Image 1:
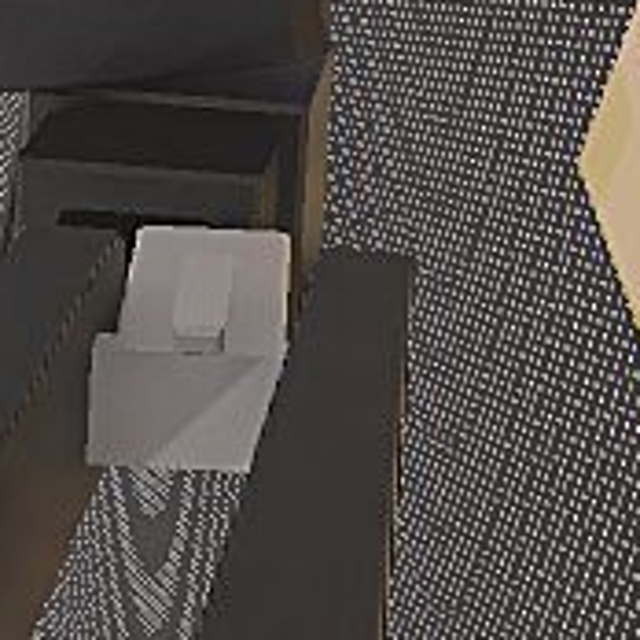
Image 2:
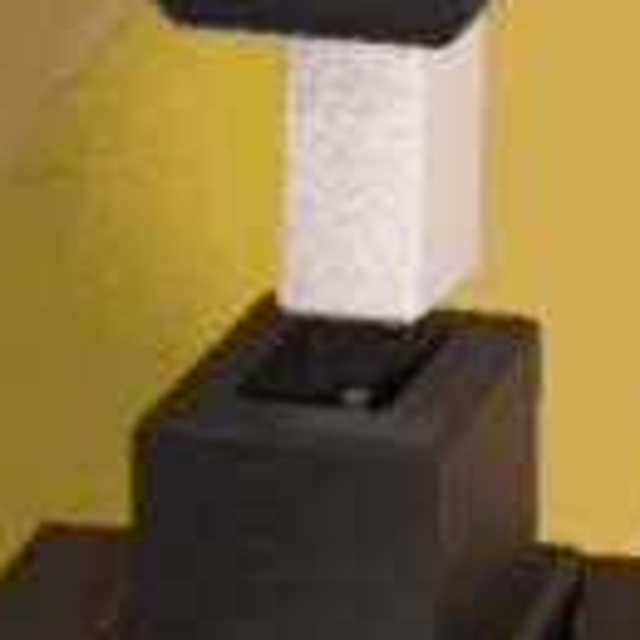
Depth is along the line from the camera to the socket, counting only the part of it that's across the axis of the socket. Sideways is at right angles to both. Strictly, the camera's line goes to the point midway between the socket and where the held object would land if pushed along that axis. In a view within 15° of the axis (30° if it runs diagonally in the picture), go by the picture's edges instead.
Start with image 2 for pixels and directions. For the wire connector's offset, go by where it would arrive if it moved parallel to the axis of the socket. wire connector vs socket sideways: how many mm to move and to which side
1.2 mm, left
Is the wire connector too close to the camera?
No.
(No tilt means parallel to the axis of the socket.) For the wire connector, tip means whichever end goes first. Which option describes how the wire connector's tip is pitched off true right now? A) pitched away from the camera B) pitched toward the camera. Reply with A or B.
B
